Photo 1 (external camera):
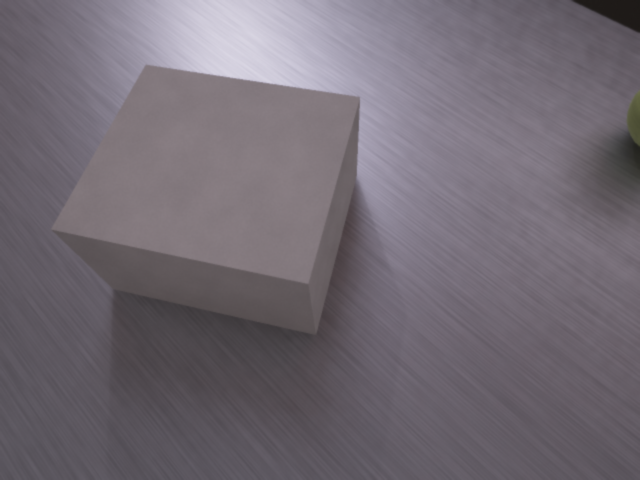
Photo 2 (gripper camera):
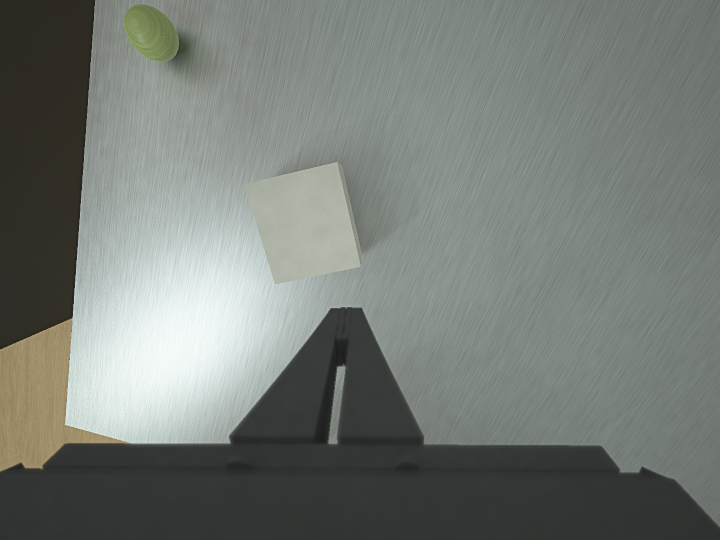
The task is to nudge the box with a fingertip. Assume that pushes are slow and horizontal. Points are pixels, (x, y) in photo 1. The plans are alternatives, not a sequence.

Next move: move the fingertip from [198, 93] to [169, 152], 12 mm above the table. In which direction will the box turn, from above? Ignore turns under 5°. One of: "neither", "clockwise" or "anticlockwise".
anticlockwise

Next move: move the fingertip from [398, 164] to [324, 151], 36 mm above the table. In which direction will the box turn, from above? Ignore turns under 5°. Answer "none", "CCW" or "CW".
CCW

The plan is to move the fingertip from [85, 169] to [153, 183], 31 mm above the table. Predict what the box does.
It slides along with almost no turn.

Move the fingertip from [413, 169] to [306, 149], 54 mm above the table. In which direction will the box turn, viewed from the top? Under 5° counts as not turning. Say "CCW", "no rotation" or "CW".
CCW

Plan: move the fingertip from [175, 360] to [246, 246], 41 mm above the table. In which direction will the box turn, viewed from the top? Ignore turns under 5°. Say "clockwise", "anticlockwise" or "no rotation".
anticlockwise

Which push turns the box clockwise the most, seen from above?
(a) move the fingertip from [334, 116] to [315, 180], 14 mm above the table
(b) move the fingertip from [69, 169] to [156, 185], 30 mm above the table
(a)
